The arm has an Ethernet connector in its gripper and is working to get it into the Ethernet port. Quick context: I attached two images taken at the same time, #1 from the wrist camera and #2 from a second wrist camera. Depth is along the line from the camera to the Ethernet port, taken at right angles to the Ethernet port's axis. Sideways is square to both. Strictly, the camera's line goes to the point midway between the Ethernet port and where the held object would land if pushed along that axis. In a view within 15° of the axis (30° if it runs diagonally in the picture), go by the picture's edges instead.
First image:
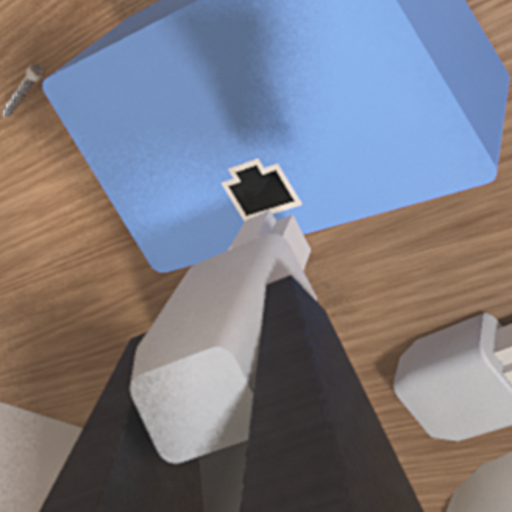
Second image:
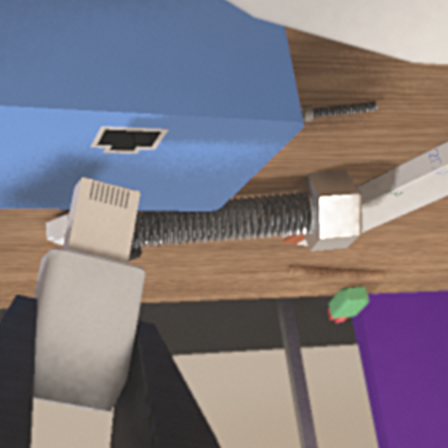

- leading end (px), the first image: [273, 243]
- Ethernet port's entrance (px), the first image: [260, 193]
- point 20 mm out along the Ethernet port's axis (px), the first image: [218, 264]
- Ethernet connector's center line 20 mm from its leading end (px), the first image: [243, 306]
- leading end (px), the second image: [107, 188]
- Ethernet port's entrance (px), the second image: [129, 138]
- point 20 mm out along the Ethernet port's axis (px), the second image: [139, 229]
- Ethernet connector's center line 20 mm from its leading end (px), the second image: [88, 288]
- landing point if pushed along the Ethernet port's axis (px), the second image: [101, 129]
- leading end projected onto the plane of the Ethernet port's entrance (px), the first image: [296, 198]
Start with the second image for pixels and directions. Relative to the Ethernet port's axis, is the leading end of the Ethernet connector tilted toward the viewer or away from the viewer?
toward
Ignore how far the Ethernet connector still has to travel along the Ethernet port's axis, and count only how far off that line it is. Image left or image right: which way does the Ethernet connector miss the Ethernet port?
Image left
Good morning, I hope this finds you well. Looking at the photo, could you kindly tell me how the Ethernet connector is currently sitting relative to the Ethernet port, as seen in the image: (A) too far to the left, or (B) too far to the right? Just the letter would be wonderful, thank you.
A
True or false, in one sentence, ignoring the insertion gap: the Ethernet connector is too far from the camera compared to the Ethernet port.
False, it is not too far from the camera.
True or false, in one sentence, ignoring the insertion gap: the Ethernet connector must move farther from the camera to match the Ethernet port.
True, it must move farther from the camera.
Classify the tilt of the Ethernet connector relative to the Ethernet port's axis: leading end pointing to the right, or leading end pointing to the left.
right
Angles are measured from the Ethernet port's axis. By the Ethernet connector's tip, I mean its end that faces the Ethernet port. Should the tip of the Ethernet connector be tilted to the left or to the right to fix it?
The tip should be tilted to the left.
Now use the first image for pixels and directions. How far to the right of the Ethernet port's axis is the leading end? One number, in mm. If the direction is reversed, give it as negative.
6.3
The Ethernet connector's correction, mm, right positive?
-6.3 mm
